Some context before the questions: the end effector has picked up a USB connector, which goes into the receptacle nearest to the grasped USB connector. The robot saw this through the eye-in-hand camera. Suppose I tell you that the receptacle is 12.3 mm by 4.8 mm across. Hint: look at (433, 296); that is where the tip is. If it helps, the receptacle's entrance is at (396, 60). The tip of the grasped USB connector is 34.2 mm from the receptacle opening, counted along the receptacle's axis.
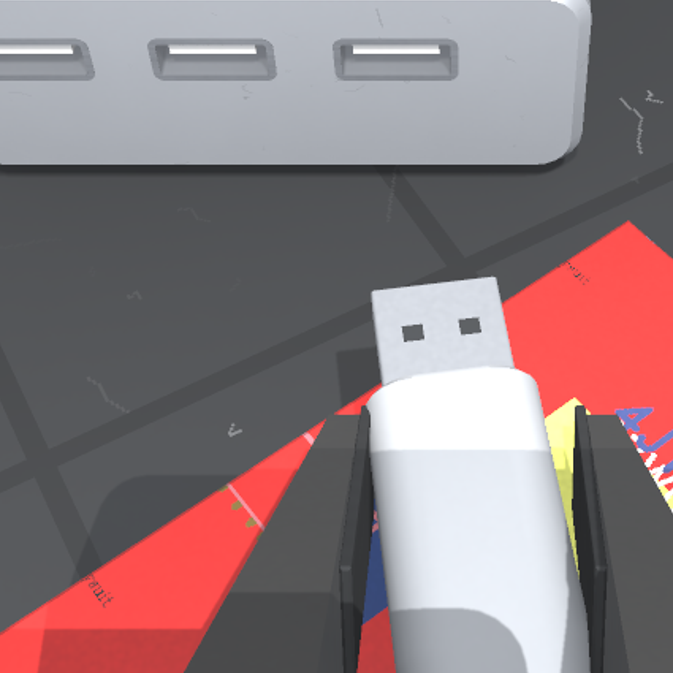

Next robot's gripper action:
Tilt the USB connector's back end 8.4 deg to the left, pivoting on its tip. Shift the USB connector 4.8 mm to the left and 1.7 mm away from the viewer. Then guide it straight in.
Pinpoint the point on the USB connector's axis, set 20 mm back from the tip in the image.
(463, 475)
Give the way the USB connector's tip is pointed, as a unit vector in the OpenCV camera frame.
[-0.15, -0.74, 0.66]
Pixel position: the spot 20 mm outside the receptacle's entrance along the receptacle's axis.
(389, 195)
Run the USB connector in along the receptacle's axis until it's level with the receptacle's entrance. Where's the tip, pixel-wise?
(439, 50)
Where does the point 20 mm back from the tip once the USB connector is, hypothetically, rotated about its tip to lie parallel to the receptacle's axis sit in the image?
(430, 479)
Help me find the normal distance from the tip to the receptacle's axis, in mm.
5.1
